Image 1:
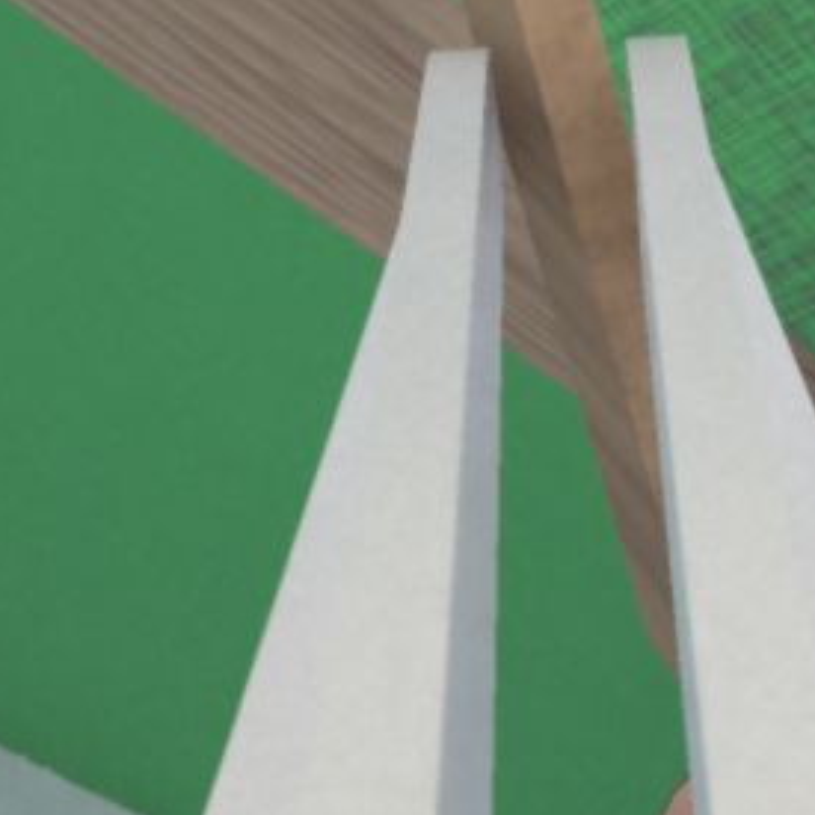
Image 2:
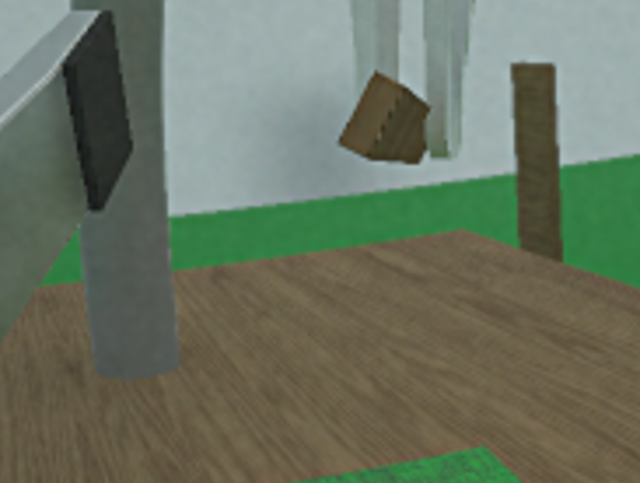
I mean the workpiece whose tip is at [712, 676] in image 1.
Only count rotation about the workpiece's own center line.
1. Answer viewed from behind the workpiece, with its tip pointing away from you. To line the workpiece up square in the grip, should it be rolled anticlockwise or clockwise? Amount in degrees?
26.2° clockwise

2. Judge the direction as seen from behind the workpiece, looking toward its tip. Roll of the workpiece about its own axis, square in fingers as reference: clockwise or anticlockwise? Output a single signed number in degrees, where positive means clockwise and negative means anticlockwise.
-26.2

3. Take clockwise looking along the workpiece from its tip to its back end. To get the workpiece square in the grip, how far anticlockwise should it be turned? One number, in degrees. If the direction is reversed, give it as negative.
26.2

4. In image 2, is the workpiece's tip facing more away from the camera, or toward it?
Toward

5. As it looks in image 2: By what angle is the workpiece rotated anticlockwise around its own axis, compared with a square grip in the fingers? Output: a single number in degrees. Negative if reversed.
-26.2
